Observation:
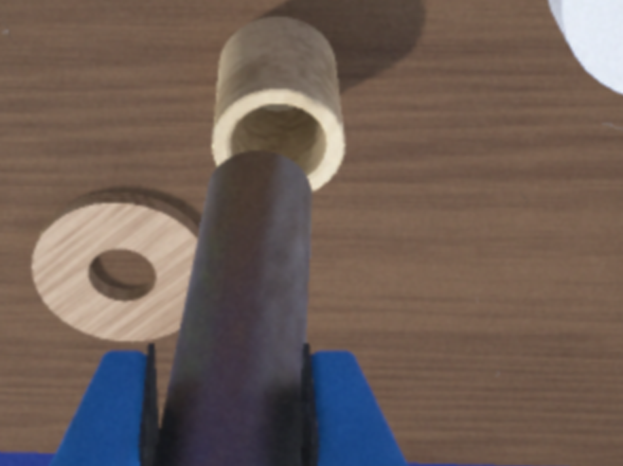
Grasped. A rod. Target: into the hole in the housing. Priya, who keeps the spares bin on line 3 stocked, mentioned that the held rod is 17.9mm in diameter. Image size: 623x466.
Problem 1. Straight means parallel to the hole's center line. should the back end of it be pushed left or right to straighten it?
right
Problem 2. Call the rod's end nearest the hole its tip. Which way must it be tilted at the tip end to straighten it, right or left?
left
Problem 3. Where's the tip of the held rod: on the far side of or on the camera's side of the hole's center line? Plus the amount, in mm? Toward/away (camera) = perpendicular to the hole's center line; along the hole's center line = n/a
camera's side, 7 mm
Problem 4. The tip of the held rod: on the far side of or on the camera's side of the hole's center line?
camera's side
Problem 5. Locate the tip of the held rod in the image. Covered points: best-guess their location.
(260, 194)
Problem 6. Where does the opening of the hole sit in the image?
(278, 147)
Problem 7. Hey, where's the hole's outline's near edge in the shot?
(278, 105)
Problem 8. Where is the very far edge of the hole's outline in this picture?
(278, 186)
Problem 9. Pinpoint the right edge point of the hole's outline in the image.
(327, 147)
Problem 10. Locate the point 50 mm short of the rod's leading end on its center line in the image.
(231, 423)
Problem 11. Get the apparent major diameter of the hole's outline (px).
97 px
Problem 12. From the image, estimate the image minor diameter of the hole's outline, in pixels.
81 px
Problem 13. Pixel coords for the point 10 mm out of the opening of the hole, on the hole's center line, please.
(278, 176)
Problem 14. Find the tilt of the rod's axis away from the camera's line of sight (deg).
36.1°
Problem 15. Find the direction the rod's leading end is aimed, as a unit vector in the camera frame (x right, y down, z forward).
[0.10, -0.52, 0.85]
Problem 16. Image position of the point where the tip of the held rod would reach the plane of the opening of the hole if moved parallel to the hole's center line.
(261, 115)
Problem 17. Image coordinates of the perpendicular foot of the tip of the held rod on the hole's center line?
(279, 228)
